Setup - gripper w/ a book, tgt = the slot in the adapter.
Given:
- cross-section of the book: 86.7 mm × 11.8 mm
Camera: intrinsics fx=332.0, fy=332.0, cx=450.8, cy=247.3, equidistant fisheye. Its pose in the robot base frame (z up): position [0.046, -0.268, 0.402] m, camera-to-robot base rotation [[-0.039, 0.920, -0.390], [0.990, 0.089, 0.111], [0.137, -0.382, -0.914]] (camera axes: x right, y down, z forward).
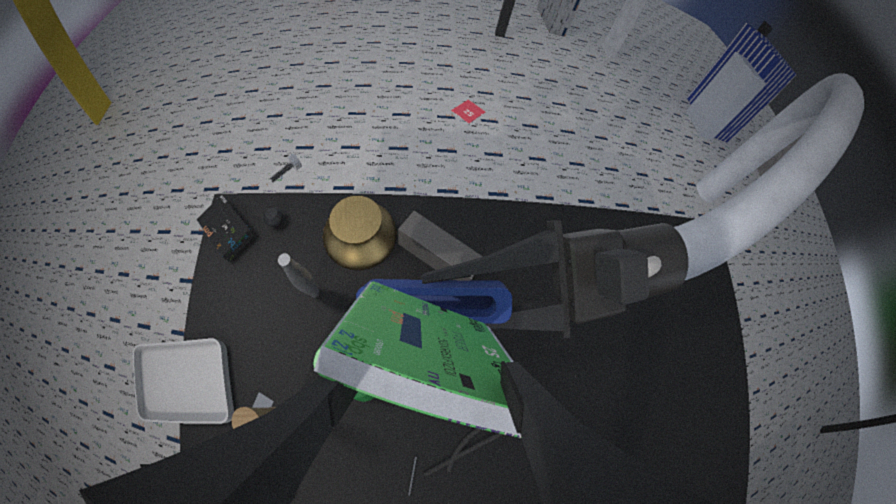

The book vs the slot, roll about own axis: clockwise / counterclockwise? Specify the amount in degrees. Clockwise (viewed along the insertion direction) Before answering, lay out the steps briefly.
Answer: Across its leading end, its midline runs from (367, 287) to (485, 332)
Matched to the slot, that would run from (363, 311) to (490, 309)
So it's rolled about 22° clockwise
=> clockwise, 22°
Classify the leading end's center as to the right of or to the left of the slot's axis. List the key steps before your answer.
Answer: Leading end at (427, 311), slot at (433, 306)
Gap along the axis ≈ 14.3 mm
Pushed straight in, it lands at (428, 305)
Its miss has a component of 4.4 px left
Scale that way ≈ 1.41 px/mm
Offset = 4.4 / 1.41 = 3.1 mm
=> left
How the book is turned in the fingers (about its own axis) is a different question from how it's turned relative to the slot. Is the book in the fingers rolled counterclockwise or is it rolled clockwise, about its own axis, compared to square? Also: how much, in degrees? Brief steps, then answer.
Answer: Across its leading end, its midline runs from (367, 287) to (485, 332)
Square in the fingers, that would run from (363, 311) to (490, 309)
So it's rolled about 22° clockwise
=> clockwise, 22°
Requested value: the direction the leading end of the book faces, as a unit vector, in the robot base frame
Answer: [-0.45, 0.00, -0.89]
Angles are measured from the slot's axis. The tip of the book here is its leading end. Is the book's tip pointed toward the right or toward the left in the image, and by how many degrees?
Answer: Toward the left, 6°
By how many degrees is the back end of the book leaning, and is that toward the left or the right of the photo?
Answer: 6°, toward the right.
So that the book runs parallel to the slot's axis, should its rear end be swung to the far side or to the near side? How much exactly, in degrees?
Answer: far side, 2°
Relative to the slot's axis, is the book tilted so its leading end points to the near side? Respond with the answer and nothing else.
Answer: no
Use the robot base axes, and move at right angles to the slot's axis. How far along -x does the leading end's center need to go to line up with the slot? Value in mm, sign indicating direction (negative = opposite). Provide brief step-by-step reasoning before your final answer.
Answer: Move right ≈ 3.1 mm, along [0.16, 0.99, 0.03]
Move to the far side ≈ -0.1 mm, along [0.87, -0.13, -0.48]
x: 3.1 × 0.16 + -0.1 × 0.87 = 0.4 mm
=> -0.4
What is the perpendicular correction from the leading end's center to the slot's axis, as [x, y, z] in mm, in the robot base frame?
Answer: [0.4, 3.1, 0.1]
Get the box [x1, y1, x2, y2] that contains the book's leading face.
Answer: [366, 283, 486, 336]
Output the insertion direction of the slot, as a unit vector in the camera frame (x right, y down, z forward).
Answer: [0.00, -0.09, 1.00]
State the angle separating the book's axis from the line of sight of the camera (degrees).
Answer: 15°
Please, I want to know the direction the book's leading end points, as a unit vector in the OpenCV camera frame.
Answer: [-0.10, -0.07, 0.99]
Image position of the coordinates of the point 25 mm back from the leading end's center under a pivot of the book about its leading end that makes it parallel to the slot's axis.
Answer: (424, 322)
